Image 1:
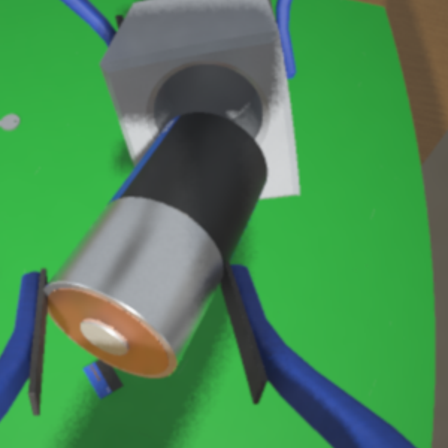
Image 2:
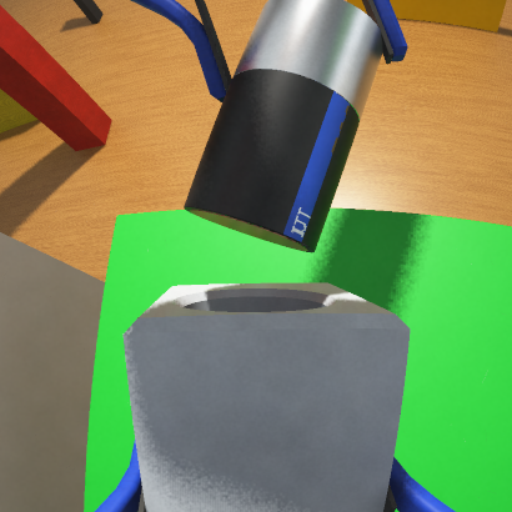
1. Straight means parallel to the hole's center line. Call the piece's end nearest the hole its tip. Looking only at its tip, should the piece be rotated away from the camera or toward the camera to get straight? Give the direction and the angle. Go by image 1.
Away from the camera, 7°

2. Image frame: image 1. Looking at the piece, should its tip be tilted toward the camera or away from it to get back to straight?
away

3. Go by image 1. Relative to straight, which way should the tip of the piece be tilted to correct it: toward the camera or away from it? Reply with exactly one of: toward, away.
away

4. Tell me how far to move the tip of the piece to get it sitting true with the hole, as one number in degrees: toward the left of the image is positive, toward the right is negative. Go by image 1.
19°

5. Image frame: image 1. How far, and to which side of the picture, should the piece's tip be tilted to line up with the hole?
19° to the left

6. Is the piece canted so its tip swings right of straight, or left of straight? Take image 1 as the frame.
Right

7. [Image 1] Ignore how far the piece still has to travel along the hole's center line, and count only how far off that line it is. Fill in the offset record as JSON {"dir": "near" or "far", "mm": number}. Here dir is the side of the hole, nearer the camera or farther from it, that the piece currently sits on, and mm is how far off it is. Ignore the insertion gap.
{"dir": "far", "mm": 4.9}

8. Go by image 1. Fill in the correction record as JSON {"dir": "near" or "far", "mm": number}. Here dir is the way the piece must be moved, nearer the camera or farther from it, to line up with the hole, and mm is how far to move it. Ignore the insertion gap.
{"dir": "near", "mm": 4.9}

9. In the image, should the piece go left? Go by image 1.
Yes

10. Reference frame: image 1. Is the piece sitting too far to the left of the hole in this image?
No

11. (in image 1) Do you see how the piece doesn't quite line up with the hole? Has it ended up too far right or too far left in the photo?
It's ended up too far right.
